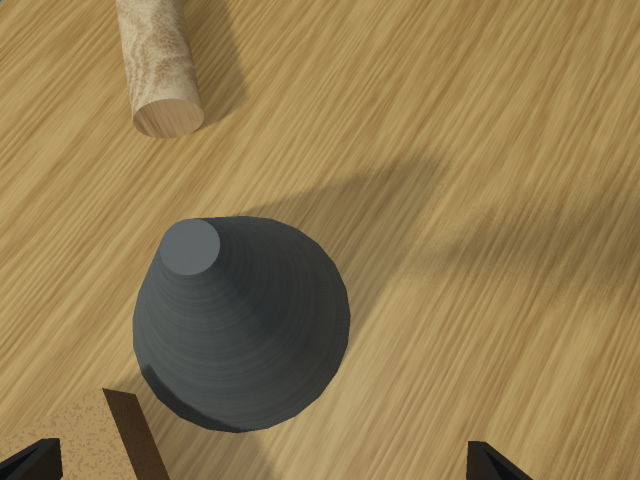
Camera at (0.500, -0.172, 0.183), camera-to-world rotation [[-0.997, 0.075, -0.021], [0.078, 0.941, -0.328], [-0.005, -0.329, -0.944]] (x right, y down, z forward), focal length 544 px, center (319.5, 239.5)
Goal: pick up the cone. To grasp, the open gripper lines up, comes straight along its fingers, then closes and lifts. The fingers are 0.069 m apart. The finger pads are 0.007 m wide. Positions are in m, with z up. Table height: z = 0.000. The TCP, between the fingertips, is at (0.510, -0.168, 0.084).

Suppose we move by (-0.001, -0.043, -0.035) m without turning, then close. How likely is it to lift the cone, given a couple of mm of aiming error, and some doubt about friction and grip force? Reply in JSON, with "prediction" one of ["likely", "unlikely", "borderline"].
{"prediction": "likely"}

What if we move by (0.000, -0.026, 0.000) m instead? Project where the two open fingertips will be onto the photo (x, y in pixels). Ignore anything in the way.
(72, 305) and (443, 307)
